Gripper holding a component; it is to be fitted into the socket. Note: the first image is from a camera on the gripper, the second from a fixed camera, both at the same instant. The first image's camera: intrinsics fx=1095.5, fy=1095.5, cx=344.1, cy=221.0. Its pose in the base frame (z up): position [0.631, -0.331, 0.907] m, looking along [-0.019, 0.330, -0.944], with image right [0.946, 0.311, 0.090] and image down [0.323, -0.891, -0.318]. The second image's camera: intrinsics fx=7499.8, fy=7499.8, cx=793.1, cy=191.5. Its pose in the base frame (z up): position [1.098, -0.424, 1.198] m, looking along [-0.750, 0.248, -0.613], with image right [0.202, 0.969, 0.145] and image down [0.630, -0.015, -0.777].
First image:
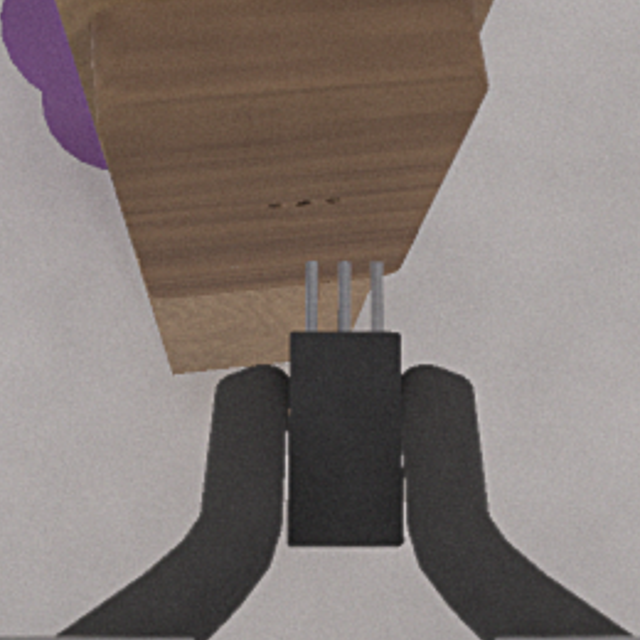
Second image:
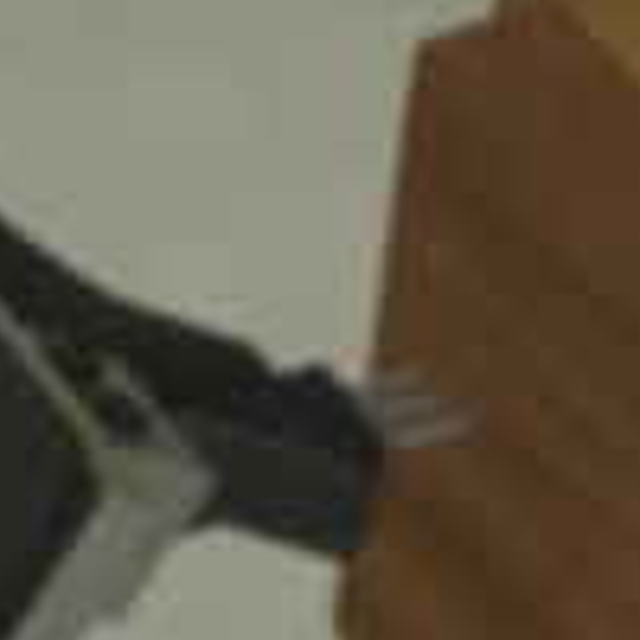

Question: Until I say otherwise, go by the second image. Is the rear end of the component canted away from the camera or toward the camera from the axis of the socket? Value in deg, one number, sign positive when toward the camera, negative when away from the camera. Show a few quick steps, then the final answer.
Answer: Tip at (439, 398)
10 mm back along its center line: (334, 426)
If it were straight, that would be at (342, 434)
The difference has a component of 5.5 px away from the camera
At about 5.9 px/mm, that's 5.5 / 5.9 = 0.9 mm
Its rear end leans asin(0.9 / 10) = 5° that way, so its tip points toward the camera
Answer: -5

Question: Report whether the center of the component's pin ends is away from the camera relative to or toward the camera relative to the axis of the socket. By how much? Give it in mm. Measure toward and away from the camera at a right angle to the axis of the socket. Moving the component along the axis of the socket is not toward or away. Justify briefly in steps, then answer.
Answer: The second image: tip at (439, 398), socket at (516, 457)
The first image: tip at (344, 263), socket at (304, 203)
Let g be the gap along the axis, d the offset away from the second image's camera, and s the offset downward in the second image
s ≈ -7.0 mm
In the second image it looks 4.3 mm out along the axis: 0.86 g + 0.51 d = 4.3
In the first image it looks 3.5 mm across the axis (right is positive): -0.74 d + 0.68 s = 3.5
Solving: g = 11.6 mm, d = -11.2 mm
Answer: Toward, 11.2 mm

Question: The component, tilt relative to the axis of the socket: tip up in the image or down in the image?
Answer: Down

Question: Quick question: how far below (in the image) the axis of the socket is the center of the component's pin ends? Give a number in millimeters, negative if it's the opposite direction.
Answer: -7.0

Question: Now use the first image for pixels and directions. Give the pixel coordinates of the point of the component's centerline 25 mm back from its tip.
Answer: (344, 502)

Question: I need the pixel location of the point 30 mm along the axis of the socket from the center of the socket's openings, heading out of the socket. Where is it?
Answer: (335, 451)

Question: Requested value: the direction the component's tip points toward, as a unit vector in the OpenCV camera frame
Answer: [0.00, -0.95, 0.31]

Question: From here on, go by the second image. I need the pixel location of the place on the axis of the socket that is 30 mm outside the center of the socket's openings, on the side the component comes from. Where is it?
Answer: (228, 566)

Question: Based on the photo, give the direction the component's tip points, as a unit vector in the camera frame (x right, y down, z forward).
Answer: [0.86, -0.22, 0.46]

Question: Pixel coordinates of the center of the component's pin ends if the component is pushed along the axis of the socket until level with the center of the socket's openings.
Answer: (550, 357)

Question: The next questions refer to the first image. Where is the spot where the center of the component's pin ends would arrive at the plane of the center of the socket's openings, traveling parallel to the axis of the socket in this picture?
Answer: (330, 162)
